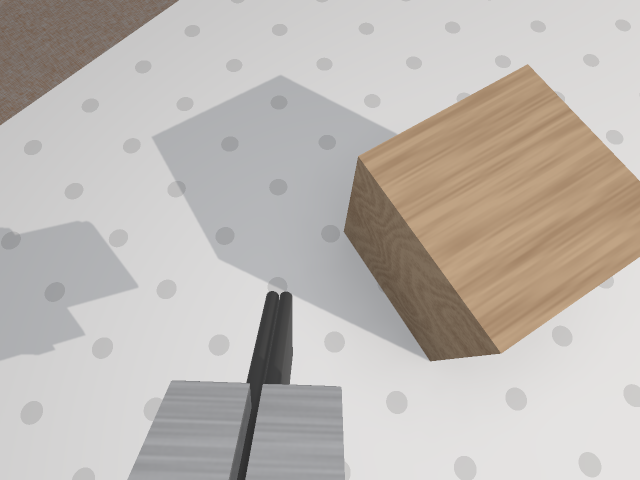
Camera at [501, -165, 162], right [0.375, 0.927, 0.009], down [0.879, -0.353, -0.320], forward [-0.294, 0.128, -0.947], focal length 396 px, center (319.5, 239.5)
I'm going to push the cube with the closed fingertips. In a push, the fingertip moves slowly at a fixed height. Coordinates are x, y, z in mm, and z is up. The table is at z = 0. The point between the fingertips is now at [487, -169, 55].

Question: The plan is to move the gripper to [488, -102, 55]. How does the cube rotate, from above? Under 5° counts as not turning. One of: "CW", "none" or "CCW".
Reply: CCW

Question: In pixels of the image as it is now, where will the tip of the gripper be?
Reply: [502, 241]

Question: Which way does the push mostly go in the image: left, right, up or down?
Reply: right
